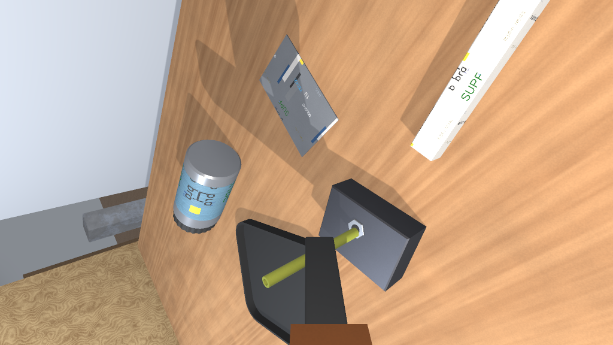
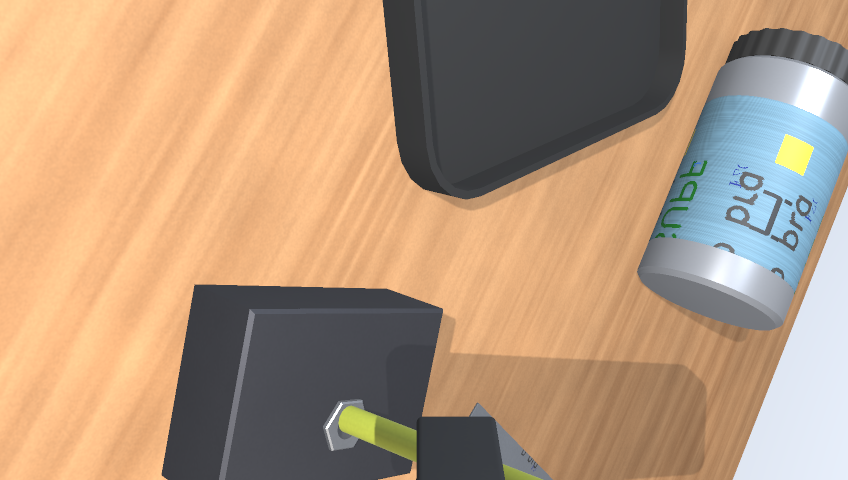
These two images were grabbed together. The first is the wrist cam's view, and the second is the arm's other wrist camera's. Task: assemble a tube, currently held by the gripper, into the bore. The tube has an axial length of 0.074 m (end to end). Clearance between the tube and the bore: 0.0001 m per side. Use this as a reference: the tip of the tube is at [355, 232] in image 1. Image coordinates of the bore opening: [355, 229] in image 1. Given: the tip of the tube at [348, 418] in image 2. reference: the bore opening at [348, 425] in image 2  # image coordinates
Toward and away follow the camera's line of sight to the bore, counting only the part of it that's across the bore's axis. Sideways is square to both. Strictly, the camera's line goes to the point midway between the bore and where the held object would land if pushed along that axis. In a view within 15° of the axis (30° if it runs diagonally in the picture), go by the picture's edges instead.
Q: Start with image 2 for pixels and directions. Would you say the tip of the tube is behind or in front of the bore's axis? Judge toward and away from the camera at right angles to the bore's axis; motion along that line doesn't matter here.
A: in front

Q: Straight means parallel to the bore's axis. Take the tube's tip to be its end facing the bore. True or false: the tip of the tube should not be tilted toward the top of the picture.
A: False

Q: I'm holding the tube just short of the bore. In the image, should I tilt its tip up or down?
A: Up
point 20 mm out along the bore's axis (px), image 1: [336, 239]
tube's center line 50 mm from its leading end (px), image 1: [299, 263]
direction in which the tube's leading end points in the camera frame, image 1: [0.75, -0.25, 0.62]
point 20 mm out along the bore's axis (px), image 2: [405, 455]
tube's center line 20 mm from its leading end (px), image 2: [408, 443]
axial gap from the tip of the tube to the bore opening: 0.04 cm
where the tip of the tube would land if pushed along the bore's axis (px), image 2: [347, 418]
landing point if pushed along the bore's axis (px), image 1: [355, 232]

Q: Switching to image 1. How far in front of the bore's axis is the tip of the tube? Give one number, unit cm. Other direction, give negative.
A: -0.13

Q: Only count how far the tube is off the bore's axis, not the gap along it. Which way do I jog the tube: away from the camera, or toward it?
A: toward
